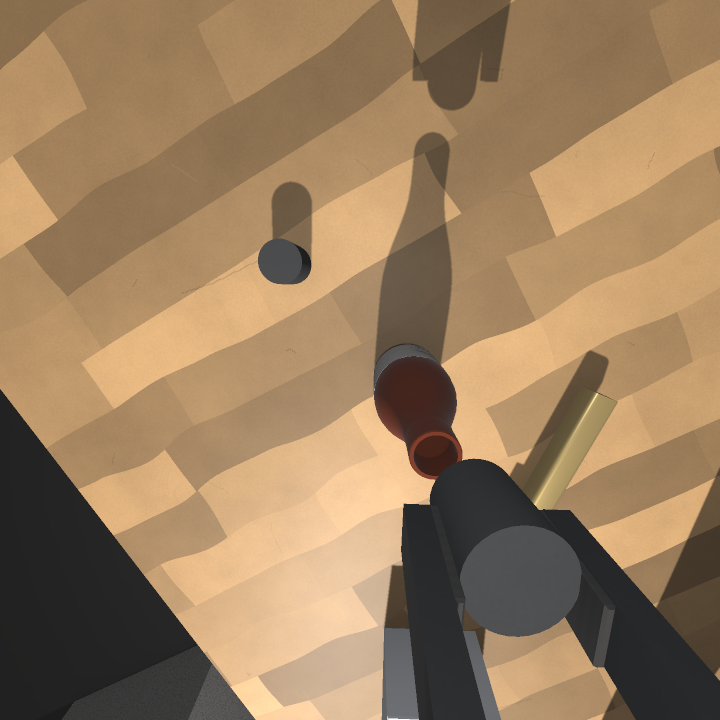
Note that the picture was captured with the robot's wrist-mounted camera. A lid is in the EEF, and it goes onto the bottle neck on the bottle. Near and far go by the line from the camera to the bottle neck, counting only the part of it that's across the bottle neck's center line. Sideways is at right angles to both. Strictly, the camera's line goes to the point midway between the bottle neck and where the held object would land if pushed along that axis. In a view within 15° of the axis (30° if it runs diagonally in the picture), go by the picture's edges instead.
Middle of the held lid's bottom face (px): (472,498)
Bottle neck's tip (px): (435,455)
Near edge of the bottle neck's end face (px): (426,432)
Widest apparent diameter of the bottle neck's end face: 54 px
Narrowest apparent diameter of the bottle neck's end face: 49 px
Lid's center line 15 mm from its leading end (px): (502,550)
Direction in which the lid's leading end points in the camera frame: [-0.01, -0.12, 0.99]
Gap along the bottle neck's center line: 17.2 mm
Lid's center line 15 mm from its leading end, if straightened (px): (498,556)
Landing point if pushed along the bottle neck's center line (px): (452,457)
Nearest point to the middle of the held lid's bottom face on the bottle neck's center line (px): (450,497)
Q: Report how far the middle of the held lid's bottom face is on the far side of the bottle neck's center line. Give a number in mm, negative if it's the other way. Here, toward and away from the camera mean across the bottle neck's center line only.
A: 2.0
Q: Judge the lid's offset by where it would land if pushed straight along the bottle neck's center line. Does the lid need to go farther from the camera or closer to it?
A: Closer to the camera, by 2.0 mm.
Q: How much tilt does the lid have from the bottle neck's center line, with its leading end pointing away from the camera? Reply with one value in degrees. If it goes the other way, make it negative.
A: 2.5
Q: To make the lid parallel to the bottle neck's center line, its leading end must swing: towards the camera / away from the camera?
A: Towards
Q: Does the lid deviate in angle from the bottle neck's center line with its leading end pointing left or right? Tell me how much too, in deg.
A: 3.4 degrees left
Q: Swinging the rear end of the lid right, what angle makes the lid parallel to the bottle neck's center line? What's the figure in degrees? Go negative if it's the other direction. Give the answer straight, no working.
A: -3.4
